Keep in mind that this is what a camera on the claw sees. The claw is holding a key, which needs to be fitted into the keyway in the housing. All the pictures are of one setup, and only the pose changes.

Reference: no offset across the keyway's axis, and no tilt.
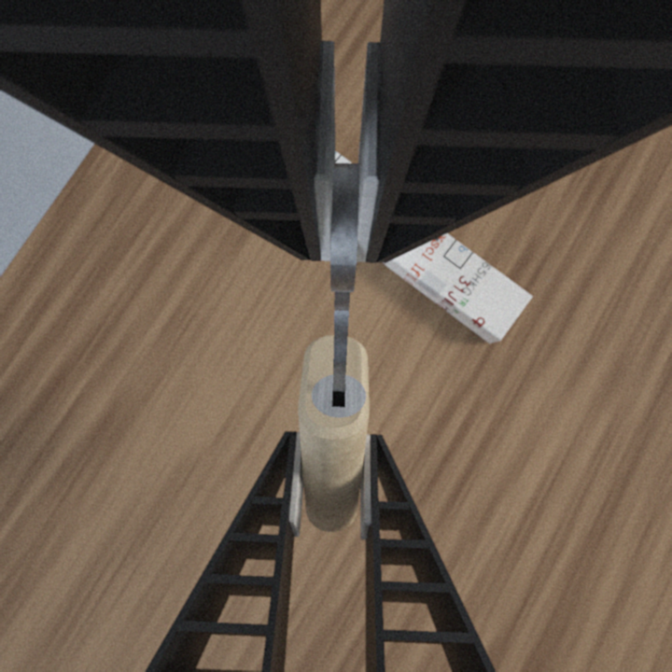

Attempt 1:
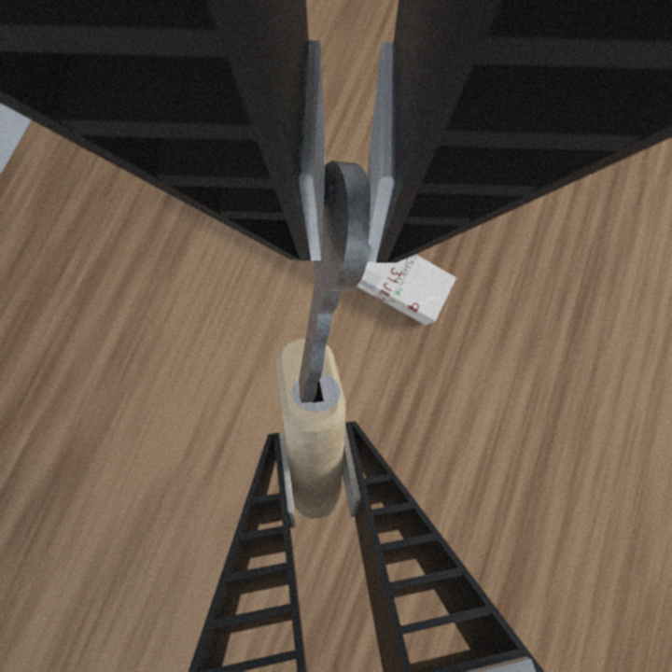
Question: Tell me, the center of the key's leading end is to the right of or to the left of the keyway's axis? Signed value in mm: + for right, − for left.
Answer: -2

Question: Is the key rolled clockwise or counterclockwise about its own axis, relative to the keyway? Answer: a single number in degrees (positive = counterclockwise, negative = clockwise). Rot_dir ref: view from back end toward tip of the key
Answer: 4.1

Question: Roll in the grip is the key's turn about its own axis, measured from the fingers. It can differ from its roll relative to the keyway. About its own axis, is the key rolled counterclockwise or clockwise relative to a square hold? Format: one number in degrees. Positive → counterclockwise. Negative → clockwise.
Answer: 17.2

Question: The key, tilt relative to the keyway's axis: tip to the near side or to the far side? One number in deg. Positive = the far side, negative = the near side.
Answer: -5.0

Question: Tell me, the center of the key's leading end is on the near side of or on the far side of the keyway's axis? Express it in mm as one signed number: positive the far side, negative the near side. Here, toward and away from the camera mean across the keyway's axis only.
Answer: -12
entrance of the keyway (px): (316, 391)
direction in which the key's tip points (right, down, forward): [-0.17, 0.77, 0.61]
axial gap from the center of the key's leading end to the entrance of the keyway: 12 mm

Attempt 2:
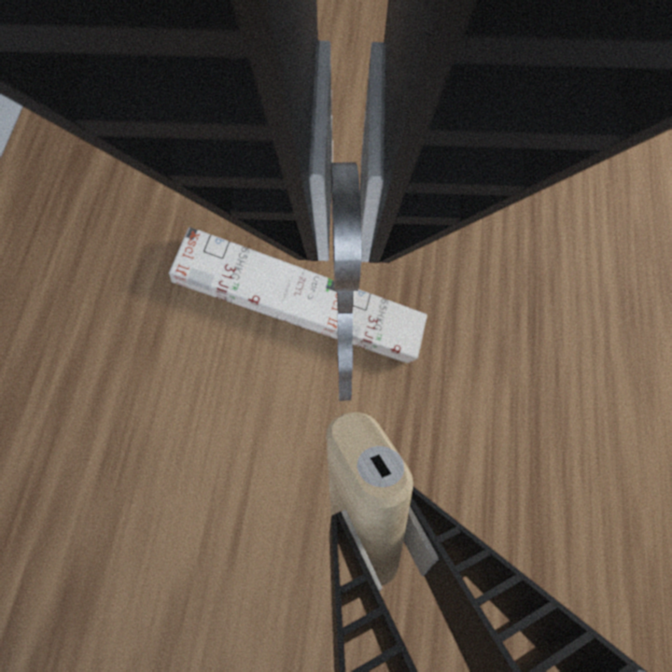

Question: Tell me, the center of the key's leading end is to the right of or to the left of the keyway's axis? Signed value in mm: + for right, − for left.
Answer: -9

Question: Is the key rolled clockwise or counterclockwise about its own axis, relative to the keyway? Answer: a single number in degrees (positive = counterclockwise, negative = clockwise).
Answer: -22.7

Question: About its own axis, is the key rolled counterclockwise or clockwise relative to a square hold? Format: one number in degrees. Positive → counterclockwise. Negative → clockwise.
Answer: 3.6

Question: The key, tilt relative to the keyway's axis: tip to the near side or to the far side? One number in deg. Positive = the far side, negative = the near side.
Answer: 0.3

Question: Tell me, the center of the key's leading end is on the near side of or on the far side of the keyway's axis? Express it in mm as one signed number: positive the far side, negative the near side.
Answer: -3
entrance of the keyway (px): (380, 465)
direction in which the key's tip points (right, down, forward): [0.01, 0.77, 0.64]
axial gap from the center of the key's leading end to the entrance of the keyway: 29 mm

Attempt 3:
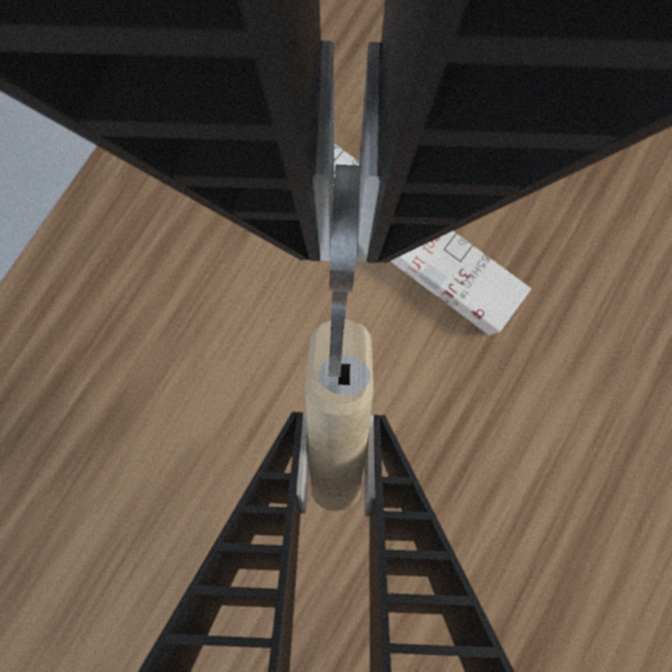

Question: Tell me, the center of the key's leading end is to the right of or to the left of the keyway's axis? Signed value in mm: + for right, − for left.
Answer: -2

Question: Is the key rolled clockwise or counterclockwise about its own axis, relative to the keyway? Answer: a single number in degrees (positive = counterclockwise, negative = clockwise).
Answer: 0.0

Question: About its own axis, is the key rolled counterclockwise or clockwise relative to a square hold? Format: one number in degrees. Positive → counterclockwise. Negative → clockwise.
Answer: -0.1

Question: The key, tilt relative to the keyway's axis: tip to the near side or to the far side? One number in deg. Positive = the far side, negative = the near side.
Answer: 5.8

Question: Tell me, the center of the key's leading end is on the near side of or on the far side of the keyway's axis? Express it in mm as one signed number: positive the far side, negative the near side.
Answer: -2
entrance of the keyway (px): (344, 374)
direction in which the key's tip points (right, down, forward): [-0.04, 0.64, 0.76]
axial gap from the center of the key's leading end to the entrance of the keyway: 3 mm

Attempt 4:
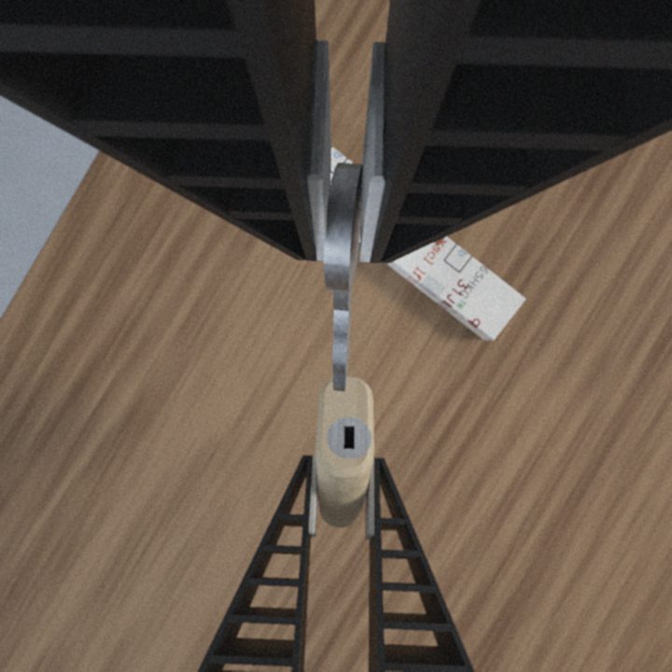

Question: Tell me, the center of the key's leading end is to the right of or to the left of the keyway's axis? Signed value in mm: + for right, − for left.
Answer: -3

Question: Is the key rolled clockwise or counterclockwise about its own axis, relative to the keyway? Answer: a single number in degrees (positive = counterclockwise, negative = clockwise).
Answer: -6.5

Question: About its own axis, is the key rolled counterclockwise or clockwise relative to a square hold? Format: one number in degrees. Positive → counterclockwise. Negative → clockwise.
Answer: -6.5

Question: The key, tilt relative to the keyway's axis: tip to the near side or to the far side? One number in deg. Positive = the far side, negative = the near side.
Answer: -7.4

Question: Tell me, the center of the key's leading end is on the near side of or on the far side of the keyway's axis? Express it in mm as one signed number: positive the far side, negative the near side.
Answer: -1
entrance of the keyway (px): (349, 437)
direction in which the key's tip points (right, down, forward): [-0.02, 0.72, 0.69]
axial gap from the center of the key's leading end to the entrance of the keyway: 28 mm

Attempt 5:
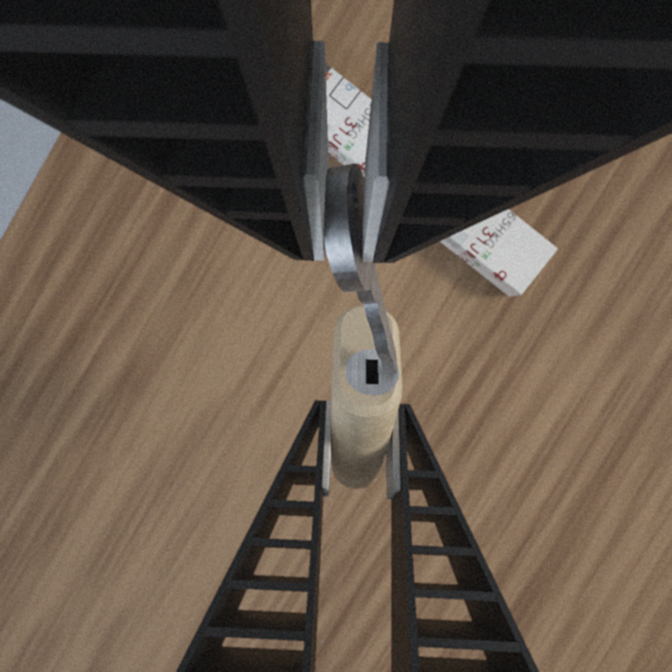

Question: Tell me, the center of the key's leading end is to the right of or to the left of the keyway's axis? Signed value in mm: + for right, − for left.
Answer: 4

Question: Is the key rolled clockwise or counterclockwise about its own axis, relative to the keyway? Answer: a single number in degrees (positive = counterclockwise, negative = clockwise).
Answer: -5.4

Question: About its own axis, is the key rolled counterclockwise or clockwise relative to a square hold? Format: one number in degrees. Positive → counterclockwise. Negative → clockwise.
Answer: -6.1

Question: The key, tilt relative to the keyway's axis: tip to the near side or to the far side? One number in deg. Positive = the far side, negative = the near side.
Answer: 0.0
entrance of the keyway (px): (372, 371)
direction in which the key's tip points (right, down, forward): [0.26, 0.63, 0.73]
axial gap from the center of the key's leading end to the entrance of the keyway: 1 mm
